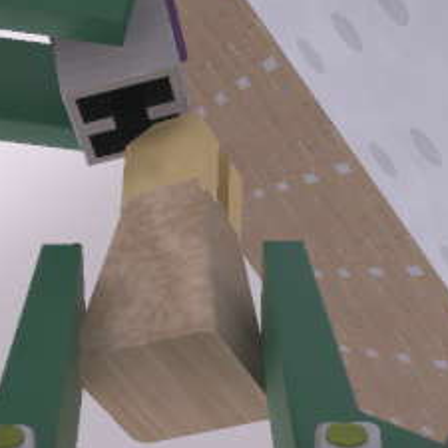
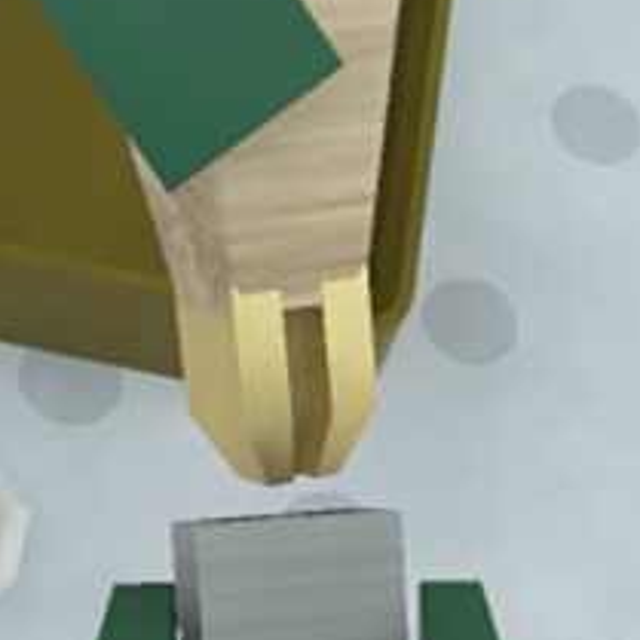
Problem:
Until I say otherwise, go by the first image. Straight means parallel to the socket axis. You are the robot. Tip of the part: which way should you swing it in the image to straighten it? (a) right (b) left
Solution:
b
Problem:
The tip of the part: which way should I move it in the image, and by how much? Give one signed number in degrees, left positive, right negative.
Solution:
11°
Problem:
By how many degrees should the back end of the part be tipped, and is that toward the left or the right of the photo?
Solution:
11°, toward the right.
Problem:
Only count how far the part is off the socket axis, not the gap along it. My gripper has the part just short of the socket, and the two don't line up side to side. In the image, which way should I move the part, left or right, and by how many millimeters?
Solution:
Left, 8 mm
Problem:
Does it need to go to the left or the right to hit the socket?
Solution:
left
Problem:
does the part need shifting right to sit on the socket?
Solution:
no
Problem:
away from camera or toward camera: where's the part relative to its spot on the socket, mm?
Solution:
away from camera, 2 mm
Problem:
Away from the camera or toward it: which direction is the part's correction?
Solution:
Toward the camera.
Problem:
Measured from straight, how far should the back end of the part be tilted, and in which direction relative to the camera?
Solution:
3°, away from the camera
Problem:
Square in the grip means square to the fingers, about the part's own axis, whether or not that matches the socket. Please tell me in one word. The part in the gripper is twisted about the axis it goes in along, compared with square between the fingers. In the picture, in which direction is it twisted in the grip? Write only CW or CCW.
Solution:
CCW
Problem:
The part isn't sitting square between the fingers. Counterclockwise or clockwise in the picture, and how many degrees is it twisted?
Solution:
Counterclockwise, 25°
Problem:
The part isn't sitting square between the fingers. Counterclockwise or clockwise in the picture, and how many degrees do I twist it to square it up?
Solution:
Clockwise, 25°
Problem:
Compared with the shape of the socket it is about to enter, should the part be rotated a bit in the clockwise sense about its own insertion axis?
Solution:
Yes
